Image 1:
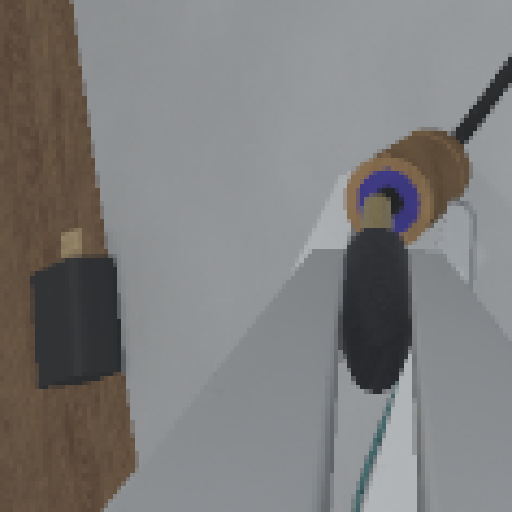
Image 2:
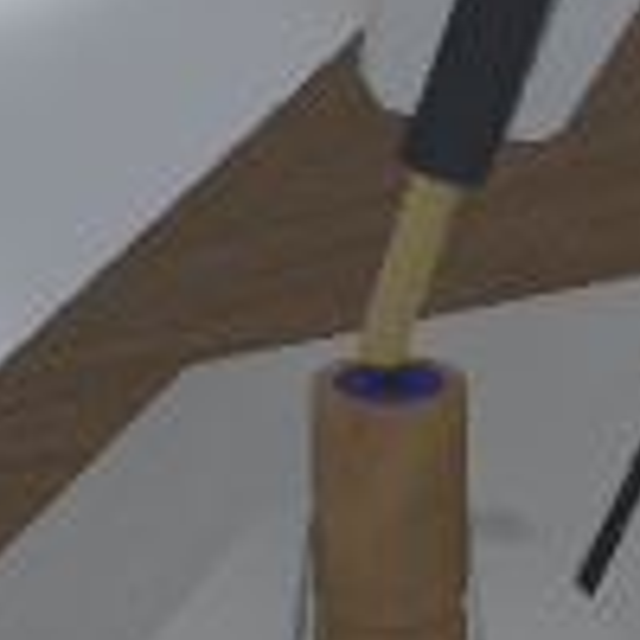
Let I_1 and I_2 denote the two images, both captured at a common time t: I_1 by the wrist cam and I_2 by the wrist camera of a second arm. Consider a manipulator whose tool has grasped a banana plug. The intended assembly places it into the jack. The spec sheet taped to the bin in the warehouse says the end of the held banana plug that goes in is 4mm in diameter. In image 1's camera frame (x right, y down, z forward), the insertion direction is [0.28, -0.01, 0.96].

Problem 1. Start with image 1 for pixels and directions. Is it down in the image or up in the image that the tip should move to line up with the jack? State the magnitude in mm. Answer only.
Up, 0.1 mm
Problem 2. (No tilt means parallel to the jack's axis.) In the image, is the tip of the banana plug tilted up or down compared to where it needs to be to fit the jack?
up
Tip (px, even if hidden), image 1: (377, 205)
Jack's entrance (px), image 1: (388, 202)
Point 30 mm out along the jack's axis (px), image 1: (321, 253)
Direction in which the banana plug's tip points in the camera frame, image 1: [0.01, -0.16, 0.99]
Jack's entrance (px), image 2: (388, 382)
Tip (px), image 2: (377, 360)
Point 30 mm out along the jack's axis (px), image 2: (387, 30)
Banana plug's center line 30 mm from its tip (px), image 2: (488, 28)
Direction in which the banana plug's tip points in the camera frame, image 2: [-0.30, 0.91, 0.28]
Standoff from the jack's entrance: 2.1 mm
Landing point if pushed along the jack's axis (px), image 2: (377, 383)
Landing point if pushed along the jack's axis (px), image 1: (381, 202)
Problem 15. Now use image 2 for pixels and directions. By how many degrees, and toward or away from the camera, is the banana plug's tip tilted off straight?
4 degrees, away from the camera.
